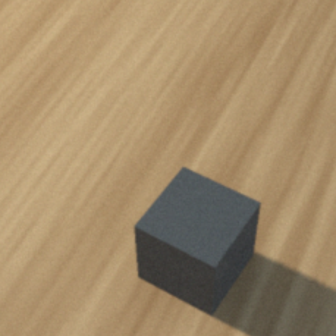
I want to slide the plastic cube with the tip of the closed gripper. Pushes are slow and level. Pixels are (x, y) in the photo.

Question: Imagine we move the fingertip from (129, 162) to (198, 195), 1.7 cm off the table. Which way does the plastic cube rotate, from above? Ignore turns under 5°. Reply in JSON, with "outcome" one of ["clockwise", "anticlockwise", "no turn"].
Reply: {"outcome": "clockwise"}
